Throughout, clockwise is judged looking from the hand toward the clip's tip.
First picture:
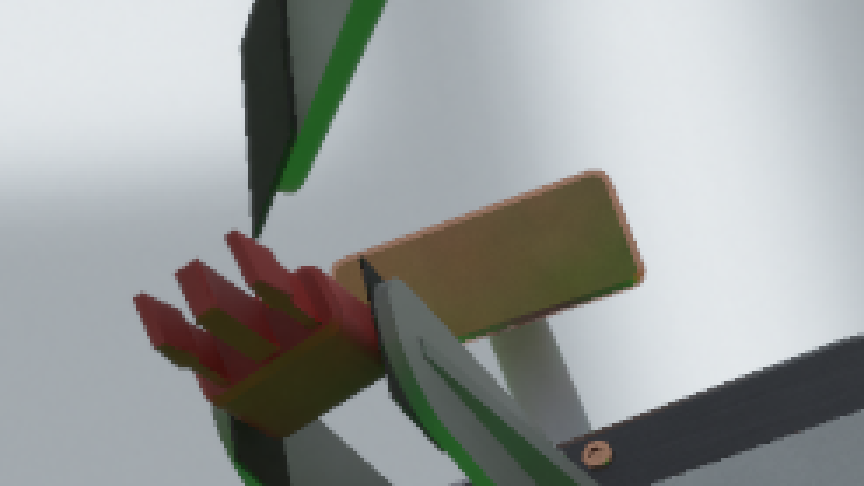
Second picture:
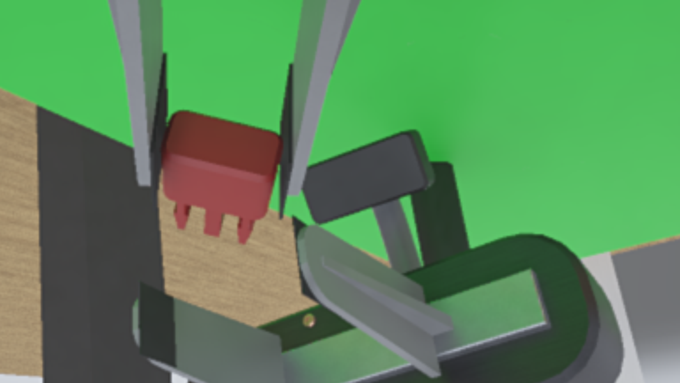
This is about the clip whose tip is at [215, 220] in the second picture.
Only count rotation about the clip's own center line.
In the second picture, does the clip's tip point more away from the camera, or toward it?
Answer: away
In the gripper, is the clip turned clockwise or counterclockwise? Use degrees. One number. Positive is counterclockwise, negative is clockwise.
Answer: -10
